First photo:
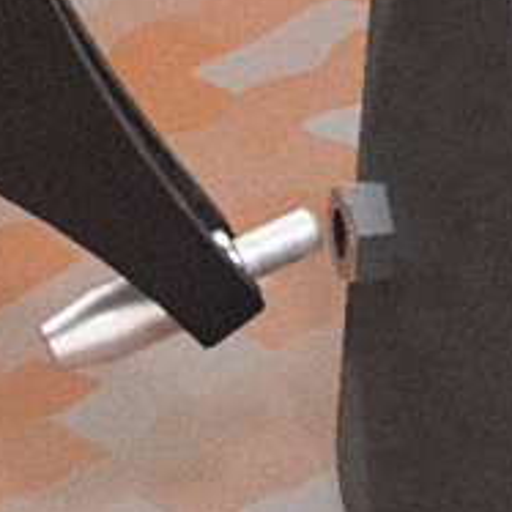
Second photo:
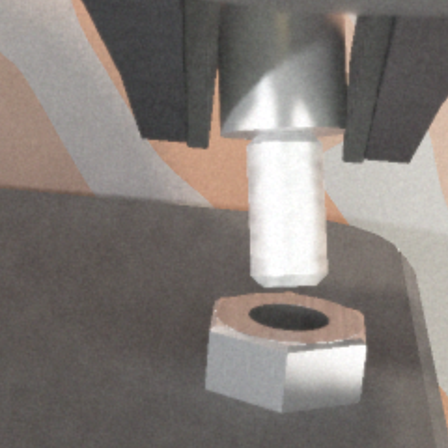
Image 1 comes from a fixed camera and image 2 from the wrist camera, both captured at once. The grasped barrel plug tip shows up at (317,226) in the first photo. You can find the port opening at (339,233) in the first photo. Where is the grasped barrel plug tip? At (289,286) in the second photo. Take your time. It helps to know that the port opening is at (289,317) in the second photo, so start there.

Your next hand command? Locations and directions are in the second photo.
Swing the grasped barrel plug's back end 7.6° to the right and 17.7° toward the viewer, pivoting on its tip. Shift the grasped barrel plug 2 mm away from the viewer. Then guide it straight in.
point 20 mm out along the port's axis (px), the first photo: (176,249)
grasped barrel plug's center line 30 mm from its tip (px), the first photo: (89,331)
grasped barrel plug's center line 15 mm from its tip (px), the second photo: (282,78)
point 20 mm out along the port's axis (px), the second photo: (315,47)
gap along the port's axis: 3 mm
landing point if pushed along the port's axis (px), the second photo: (286,324)
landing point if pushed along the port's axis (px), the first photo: (341,224)
